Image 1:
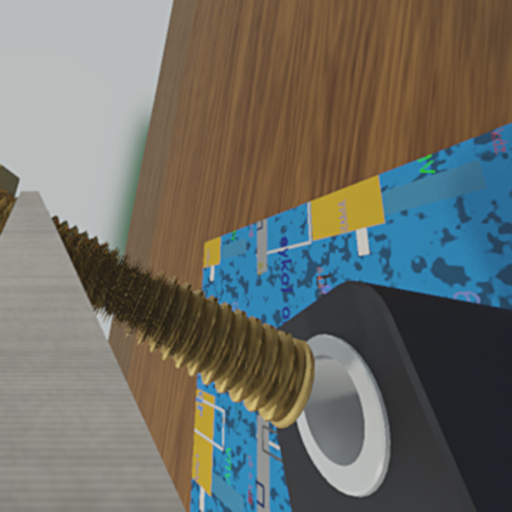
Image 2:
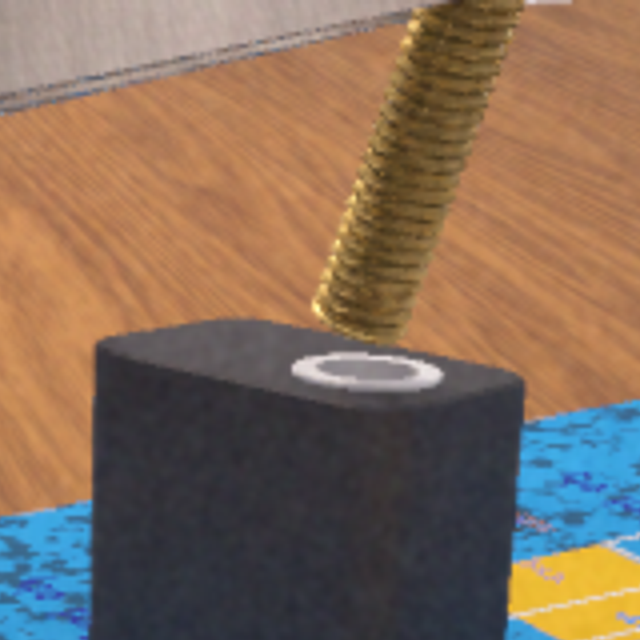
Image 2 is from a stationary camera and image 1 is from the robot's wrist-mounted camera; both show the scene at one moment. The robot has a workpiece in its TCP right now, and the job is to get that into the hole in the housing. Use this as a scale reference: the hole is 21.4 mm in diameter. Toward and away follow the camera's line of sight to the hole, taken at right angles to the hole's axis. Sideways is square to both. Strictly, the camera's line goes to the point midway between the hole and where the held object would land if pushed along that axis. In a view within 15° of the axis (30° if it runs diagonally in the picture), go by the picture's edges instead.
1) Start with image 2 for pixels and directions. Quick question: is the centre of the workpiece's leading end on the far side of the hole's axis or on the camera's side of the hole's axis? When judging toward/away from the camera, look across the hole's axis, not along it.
Camera's side
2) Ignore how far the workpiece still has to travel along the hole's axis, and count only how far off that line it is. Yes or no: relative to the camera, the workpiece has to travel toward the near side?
No
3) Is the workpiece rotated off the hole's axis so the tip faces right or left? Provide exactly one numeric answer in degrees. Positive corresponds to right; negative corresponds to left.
-16
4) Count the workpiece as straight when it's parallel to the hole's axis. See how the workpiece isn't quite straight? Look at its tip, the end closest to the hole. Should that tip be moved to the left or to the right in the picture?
Right
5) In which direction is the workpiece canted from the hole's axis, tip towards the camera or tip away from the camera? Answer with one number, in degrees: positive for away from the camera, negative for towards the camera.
12
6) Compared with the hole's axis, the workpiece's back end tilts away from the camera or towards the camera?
Towards
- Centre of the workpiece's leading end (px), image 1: (292, 384)
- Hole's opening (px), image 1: (329, 406)
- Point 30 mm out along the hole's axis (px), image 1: (192, 374)
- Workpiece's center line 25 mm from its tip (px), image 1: (181, 322)
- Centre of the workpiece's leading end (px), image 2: (357, 322)
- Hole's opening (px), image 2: (367, 369)
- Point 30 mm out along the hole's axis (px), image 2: (376, 217)
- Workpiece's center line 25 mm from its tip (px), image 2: (398, 206)
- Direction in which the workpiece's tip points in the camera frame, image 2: [-0.31, 0.77, 0.56]
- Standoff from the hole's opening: 10.1 mm
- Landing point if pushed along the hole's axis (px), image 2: (354, 373)
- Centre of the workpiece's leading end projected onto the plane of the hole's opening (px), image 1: (342, 396)
